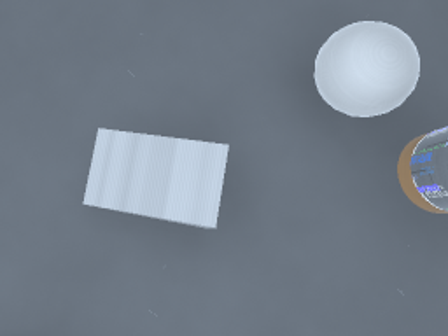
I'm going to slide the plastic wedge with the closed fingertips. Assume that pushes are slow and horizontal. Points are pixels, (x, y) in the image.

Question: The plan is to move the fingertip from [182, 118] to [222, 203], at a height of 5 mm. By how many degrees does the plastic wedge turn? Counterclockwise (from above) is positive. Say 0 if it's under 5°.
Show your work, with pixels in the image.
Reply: In the image, it goes mostly down.
The center of mass is at [170, 179].
The push's line passes right of the center of mass.
Pushing down, right of the center of mass, turns it clockwise.
Answer: -41
